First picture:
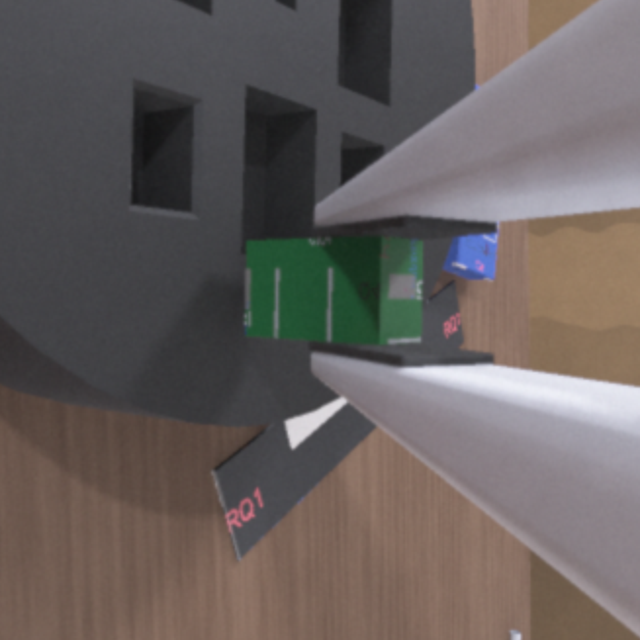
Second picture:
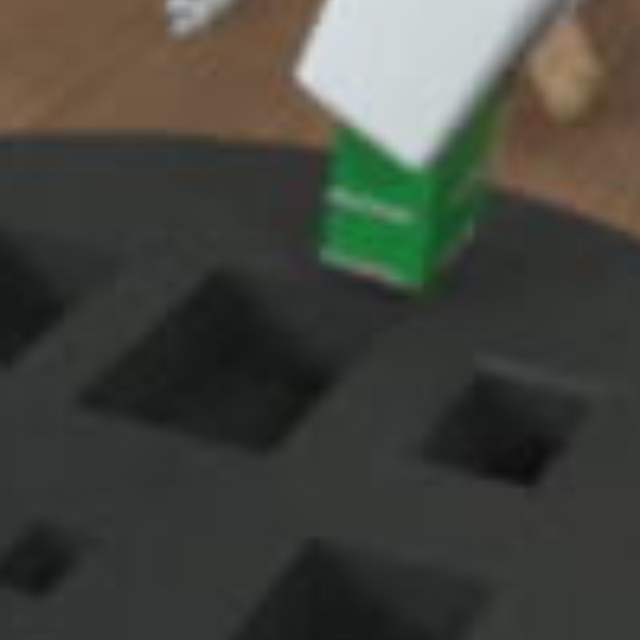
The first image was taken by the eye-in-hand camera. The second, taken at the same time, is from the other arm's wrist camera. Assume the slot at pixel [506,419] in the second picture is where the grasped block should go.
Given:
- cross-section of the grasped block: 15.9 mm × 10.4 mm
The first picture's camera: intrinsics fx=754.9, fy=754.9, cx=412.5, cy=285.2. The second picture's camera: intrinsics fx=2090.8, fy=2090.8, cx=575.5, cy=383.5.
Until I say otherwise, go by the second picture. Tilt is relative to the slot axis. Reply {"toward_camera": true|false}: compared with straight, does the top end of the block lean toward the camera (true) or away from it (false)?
{"toward_camera": true}

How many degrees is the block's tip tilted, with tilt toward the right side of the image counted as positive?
-5°

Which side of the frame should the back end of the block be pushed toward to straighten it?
Left

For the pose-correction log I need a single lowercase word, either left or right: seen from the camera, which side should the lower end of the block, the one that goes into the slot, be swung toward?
right

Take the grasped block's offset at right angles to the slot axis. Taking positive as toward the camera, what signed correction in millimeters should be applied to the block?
+26 mm

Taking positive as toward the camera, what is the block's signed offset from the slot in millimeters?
-26 mm

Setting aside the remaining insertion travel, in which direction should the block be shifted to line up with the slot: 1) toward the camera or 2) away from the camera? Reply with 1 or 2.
1

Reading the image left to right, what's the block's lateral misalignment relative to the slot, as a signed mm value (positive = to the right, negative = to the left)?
-11 mm

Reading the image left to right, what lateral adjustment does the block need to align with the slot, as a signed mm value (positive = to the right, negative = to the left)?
+11 mm
